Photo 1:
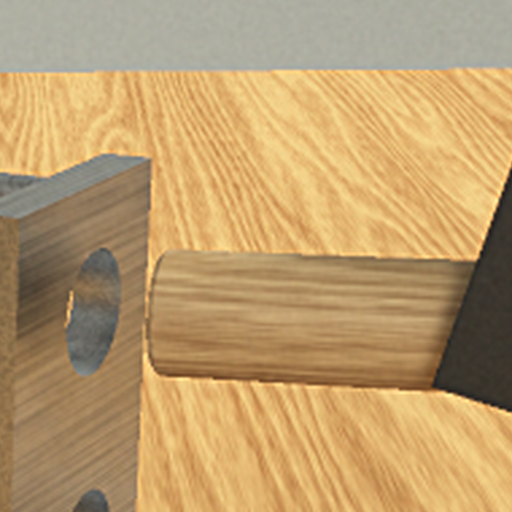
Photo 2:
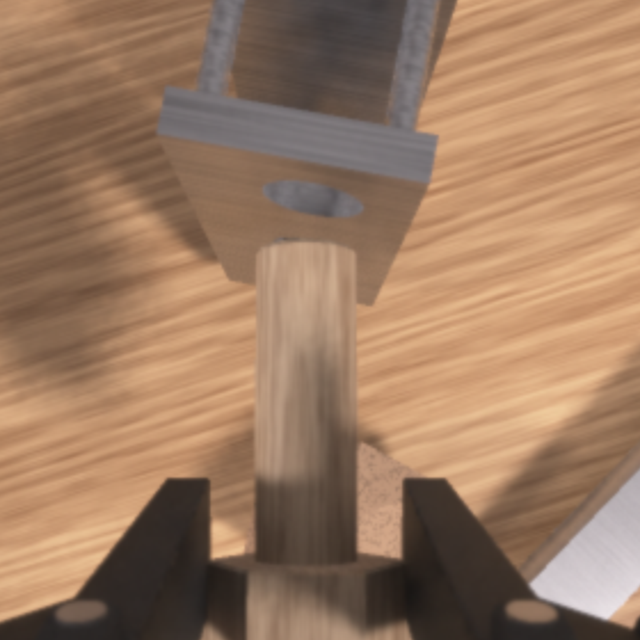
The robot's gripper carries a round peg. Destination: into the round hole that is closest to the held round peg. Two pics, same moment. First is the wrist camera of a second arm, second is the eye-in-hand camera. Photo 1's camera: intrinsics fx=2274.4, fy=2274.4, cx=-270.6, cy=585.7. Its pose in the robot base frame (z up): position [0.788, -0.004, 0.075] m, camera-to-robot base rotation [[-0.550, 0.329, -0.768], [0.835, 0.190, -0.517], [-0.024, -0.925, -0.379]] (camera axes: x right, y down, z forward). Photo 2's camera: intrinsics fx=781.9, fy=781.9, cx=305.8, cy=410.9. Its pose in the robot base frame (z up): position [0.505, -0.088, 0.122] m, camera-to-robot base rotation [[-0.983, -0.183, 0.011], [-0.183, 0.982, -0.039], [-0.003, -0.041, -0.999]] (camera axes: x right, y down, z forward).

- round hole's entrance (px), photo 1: [94, 312]
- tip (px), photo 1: [158, 312]
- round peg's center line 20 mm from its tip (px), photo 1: [311, 319]
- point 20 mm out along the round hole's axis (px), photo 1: [234, 331]
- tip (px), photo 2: [306, 251]
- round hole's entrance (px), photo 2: [312, 199]
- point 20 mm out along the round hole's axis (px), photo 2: [290, 315]
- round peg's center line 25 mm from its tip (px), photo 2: [306, 400]
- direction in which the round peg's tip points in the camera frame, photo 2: [0.00, -1.00, 0.08]
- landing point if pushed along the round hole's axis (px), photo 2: [316, 198]
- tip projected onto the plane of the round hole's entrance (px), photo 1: [96, 304]

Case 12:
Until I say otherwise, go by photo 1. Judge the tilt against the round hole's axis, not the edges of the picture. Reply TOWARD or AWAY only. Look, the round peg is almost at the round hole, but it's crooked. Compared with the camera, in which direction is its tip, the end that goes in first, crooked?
TOWARD

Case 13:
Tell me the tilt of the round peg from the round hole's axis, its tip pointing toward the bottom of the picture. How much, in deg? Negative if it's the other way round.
5.0

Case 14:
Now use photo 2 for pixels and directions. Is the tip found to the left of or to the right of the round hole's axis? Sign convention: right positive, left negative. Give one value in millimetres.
1
